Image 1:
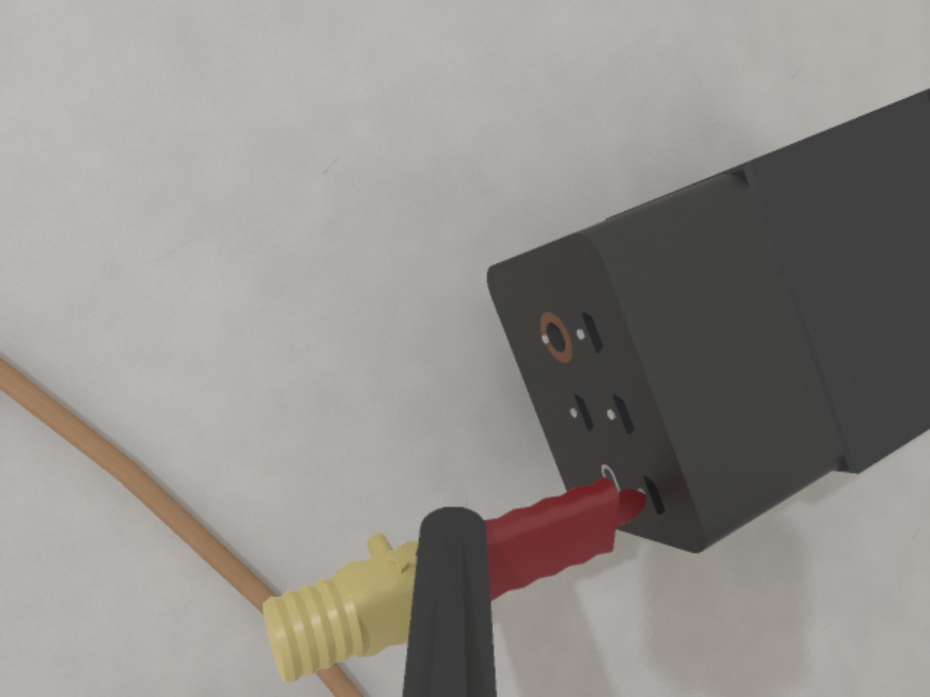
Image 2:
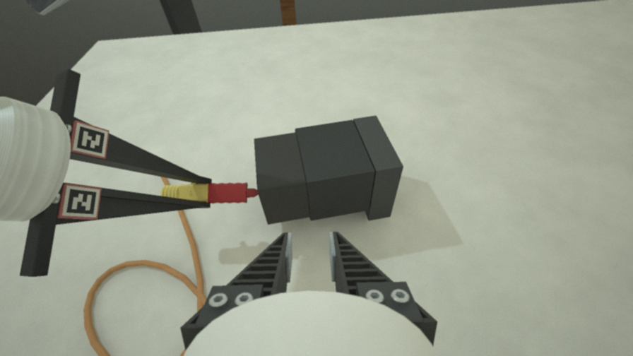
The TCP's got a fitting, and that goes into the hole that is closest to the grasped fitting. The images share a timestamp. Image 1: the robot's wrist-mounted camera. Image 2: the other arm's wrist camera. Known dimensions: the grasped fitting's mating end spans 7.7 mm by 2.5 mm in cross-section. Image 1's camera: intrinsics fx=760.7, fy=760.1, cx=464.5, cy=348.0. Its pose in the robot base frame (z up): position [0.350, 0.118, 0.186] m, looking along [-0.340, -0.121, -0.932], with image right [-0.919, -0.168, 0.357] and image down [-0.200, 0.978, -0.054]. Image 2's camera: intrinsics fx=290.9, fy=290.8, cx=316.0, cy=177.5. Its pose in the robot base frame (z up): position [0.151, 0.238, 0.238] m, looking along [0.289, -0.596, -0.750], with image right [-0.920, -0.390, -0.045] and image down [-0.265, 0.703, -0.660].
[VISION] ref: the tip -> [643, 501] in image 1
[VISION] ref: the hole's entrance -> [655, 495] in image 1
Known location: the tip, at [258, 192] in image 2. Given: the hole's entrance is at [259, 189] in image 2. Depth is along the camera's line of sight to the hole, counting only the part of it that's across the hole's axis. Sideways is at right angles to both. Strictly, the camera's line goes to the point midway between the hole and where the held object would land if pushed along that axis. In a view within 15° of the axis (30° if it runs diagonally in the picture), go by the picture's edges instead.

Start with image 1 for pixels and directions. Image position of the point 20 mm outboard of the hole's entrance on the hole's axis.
[573, 542]
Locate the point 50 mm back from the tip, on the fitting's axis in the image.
[415, 588]
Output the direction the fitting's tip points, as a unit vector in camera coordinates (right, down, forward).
[0.89, -0.22, 0.41]
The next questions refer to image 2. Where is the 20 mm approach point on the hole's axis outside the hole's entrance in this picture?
[234, 194]
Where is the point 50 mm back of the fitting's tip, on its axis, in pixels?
[195, 193]
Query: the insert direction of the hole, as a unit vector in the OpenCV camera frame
[0.98, -0.17, 0.09]
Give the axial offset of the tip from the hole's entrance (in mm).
1.6 mm
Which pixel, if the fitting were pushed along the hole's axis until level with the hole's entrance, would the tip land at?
[259, 192]
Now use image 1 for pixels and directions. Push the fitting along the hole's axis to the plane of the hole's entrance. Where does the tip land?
[649, 497]
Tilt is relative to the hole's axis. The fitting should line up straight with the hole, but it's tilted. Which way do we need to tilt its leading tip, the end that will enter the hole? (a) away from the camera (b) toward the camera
b
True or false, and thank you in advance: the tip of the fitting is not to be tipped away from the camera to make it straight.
True
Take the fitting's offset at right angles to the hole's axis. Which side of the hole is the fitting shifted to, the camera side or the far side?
The far side, 2.3 mm.
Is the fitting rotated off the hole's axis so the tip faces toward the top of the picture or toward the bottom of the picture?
down
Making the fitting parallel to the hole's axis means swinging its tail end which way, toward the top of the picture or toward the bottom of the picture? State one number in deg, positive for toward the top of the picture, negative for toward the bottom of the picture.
-7
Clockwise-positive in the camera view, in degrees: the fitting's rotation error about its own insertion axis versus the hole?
30°
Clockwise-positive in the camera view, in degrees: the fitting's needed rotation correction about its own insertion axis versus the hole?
-30°
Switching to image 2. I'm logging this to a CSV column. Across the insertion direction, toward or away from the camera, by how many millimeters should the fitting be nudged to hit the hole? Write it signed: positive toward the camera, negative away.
1.2
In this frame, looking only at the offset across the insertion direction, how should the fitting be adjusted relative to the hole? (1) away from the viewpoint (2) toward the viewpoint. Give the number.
2
